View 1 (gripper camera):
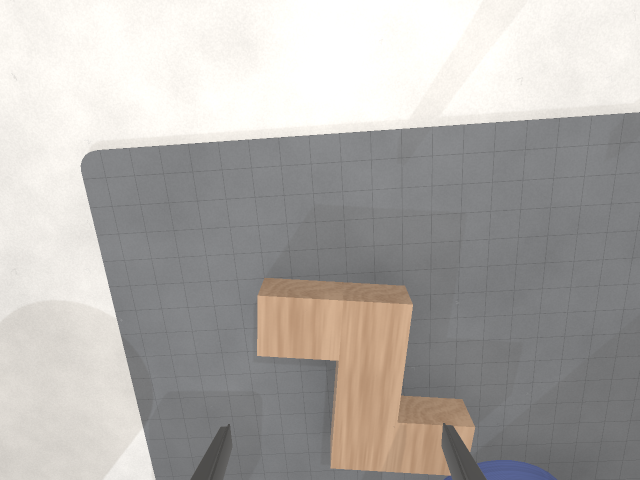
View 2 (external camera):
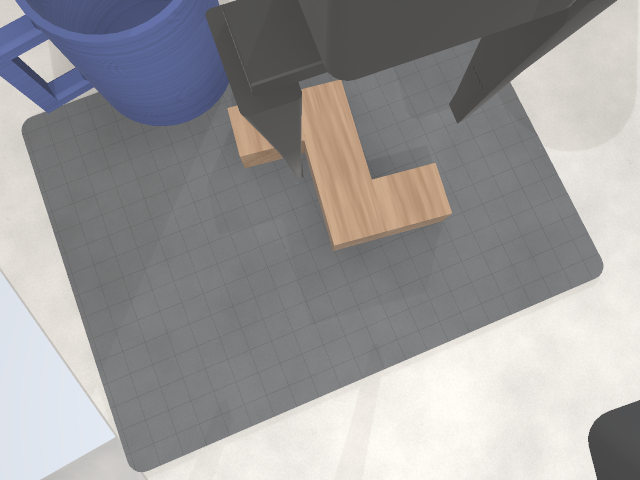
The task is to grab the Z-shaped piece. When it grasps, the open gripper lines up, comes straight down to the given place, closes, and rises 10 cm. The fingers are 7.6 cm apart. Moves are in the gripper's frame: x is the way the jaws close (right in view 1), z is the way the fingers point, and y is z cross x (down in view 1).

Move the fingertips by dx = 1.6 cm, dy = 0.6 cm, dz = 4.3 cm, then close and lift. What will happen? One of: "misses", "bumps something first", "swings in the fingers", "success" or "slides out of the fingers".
success
